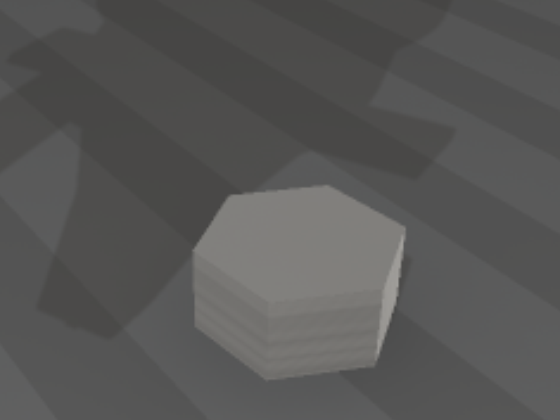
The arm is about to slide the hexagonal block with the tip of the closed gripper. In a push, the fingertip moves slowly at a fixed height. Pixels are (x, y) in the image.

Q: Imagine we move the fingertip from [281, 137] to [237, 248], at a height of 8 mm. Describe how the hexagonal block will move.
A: It slides, and turns counterclockwise by about 25° (seen from above).

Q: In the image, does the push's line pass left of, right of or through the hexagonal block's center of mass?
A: Left of it

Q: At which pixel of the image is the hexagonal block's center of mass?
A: [299, 277]

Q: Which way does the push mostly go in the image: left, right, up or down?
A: down
